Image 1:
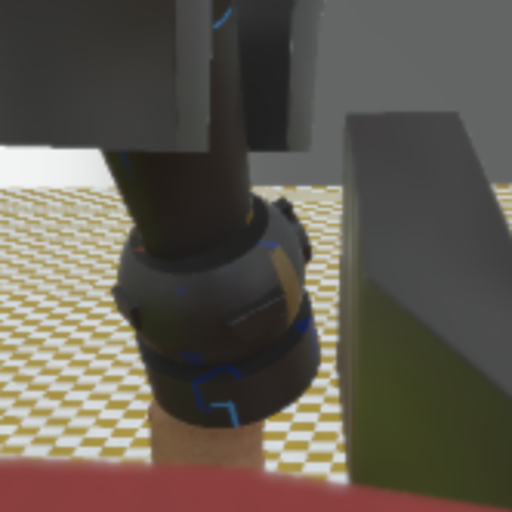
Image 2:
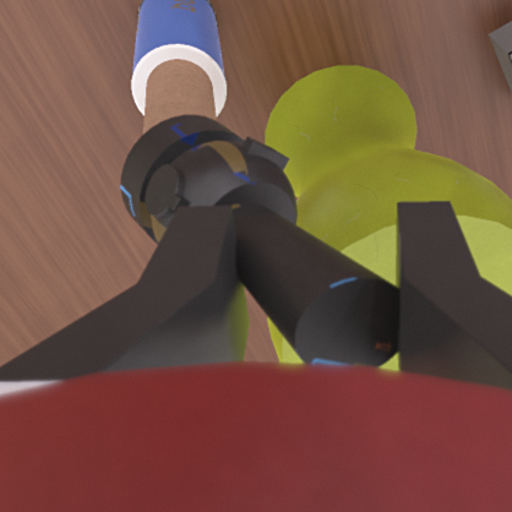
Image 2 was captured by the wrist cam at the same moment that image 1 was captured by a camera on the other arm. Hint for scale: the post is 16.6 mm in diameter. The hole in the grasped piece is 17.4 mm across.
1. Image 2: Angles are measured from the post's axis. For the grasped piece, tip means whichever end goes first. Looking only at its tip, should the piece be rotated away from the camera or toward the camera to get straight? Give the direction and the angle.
Toward the camera, 5°
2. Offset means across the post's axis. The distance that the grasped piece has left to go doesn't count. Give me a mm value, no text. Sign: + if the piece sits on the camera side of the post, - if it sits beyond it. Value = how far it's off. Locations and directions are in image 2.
5.7
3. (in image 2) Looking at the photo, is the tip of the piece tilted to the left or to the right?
To the left.
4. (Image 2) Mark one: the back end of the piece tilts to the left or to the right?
right
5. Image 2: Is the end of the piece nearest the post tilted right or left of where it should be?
left
